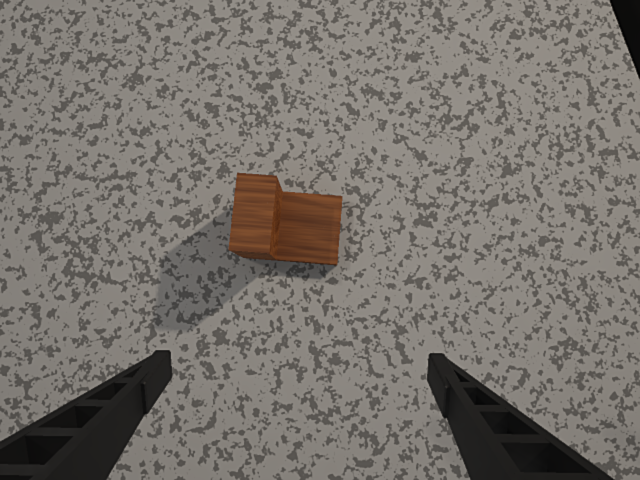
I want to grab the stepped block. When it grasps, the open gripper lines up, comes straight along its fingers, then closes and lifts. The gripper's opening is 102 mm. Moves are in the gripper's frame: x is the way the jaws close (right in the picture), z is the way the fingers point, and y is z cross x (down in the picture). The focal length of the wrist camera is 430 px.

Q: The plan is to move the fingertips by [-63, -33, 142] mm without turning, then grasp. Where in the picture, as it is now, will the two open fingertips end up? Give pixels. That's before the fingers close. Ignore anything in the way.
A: [151, 221] and [294, 223]

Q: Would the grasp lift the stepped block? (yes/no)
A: yes

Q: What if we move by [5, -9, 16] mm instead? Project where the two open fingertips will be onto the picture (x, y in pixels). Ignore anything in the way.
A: [194, 327] and [430, 329]

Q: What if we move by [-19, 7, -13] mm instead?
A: [110, 395] and [383, 399]

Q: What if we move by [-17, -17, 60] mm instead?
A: [178, 278] and [371, 280]

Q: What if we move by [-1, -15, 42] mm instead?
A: [197, 294] and [406, 296]
